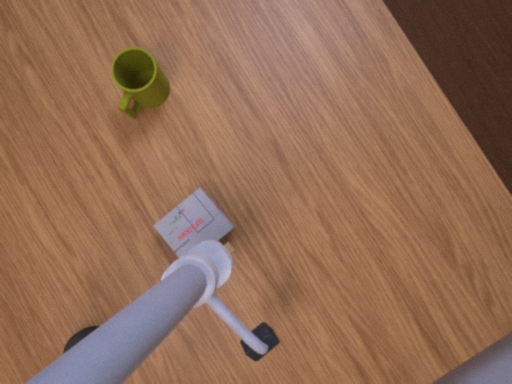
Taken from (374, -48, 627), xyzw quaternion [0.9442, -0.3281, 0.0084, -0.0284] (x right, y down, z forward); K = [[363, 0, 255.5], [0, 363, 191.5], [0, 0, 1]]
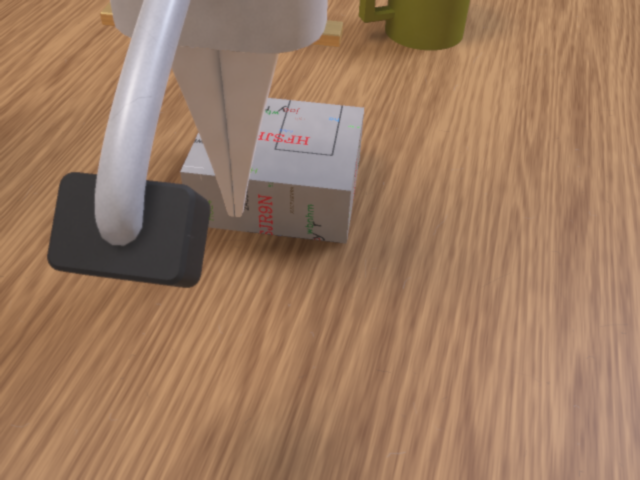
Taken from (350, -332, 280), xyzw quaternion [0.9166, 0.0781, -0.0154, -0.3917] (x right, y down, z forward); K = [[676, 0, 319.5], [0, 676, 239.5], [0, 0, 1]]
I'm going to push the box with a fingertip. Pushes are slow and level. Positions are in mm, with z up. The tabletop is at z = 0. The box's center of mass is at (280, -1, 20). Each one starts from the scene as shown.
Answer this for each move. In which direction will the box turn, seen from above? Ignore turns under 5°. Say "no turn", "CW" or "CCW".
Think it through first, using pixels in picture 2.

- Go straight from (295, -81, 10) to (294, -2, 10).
Center of mass: (278, 164)
Path: (276, 269) to (299, 180)
Looking along the push, its line passes 13 mm right of the center of mass.
Pushing on the right turns it counterclockwise.
Answer: CCW

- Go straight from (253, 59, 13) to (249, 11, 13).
Center of mass: (278, 164)
Path: (257, 116) to (235, 156)
Looking along the push, its line passes 32 mm right of the center of mass.
Pushing on the right turns it counterclockwise.
Answer: CCW
